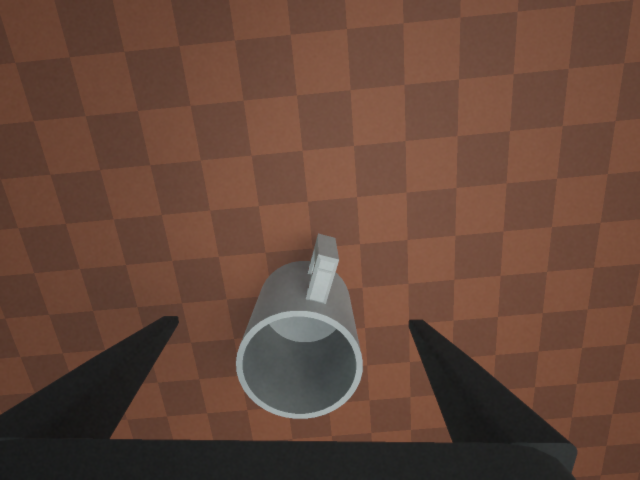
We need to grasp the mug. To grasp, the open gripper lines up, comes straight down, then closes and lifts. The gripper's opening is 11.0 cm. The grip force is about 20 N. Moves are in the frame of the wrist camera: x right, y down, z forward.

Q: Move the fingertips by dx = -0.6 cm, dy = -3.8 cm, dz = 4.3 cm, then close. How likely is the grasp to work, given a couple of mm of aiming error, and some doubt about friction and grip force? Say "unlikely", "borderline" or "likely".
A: borderline

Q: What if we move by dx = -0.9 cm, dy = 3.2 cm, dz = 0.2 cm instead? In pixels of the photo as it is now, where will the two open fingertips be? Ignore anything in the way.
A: [162, 385] and [389, 388]

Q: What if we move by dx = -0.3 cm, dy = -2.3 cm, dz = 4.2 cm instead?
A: [202, 265] and [384, 268]

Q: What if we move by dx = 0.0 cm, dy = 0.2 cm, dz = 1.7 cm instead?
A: [192, 316] and [399, 319]

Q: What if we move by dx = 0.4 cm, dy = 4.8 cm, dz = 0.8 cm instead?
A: [194, 410] and [412, 413]

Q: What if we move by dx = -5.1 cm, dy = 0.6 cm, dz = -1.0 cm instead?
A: [55, 338] and [301, 341]

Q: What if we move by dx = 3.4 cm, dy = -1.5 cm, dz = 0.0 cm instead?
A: [249, 287] and [478, 290]

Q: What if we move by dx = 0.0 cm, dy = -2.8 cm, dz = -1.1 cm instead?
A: [168, 263] and [415, 267]
